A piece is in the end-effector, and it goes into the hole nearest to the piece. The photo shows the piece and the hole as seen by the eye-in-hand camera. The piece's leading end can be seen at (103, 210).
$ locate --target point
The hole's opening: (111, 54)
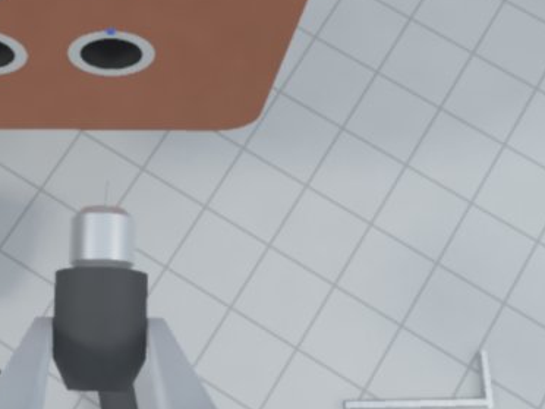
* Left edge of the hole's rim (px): (79, 53)
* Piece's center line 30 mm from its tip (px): (99, 348)
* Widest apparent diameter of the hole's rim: 63 px
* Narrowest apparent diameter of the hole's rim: 32 px
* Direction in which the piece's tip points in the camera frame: [0.02, -0.99, 0.14]
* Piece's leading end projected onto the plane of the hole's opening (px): (105, 47)
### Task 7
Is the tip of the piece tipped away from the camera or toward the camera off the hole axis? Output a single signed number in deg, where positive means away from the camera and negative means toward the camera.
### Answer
-5
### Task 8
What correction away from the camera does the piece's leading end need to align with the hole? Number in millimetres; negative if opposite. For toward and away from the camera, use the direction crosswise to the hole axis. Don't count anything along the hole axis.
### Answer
3
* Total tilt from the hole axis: 5 degrees
